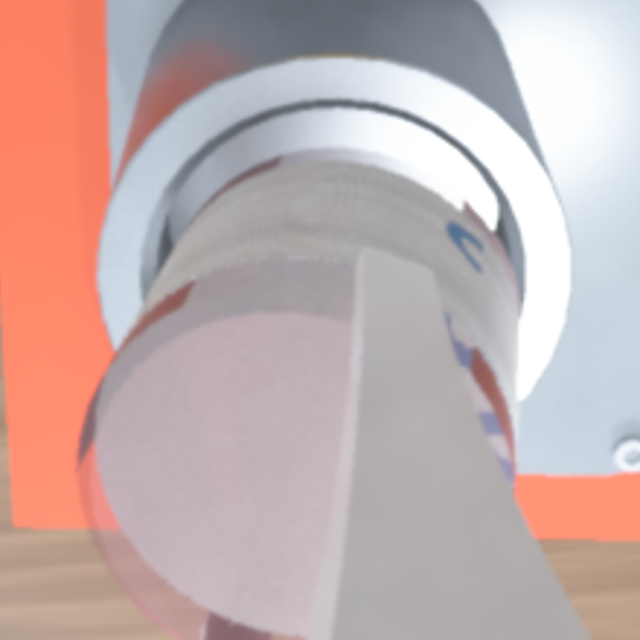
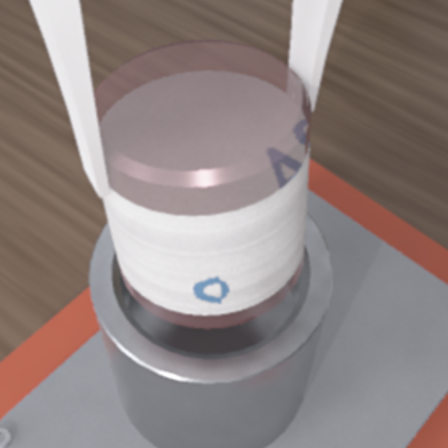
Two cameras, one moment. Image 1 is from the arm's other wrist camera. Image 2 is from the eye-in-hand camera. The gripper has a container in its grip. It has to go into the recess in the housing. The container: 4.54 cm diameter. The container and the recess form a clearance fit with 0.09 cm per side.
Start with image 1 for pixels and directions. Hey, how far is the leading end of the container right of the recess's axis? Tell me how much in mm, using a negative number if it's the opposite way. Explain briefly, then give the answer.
Leading end at x=342, y=311, recess at x=333, y=283
Gap along the axis ≈ 7.2 mm
Pushed straight in, it lands at x=341, y=288
Its miss has a component of 7.8 px right
Scale that way ≈ 7.59 px/mm
Offset = 7.8 / 7.59 = 1.0 mm
=> 1.0
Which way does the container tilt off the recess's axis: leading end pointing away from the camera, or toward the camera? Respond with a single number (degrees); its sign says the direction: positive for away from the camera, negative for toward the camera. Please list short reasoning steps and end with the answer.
Leading end at x=342, y=311
30 mm back along its center line: x=313, y=414
If it were straight, that would be at x=347, y=428
The difference has a component of 13.7 px toward the camera
At about 7.79 px/mm, that's 13.7 / 7.79 = 1.8 mm
Its back end leans asin(1.8 / 30) = 3° that way, so its leading end points away from the camera
=> 3
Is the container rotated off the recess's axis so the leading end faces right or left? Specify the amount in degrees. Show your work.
Leading end at x=342, y=311
30 mm back along its center line: x=313, y=414
If it were straight, that would be at x=347, y=428
The difference has a component of 33.1 px left
At about 8.92 px/mm, that's 33.1 / 8.92 = 3.7 mm
Its back end leans asin(3.7 / 30) = 7° that way, so its leading end points right
=> Right, 7°
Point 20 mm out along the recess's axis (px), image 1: x=335, y=352
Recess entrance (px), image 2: x=211, y=265
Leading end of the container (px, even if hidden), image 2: x=212, y=255
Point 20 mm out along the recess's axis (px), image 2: x=210, y=222
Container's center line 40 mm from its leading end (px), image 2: x=200, y=135
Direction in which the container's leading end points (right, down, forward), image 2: [0.06, 0.70, 0.71]
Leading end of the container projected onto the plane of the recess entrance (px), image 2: x=212, y=269
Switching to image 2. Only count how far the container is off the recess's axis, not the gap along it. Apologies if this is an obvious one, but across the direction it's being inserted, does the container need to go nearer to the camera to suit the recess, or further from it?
further
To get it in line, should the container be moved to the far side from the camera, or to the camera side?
To the far side from the camera, 1.2 mm.
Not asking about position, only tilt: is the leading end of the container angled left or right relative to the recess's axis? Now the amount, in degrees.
Right, 3°
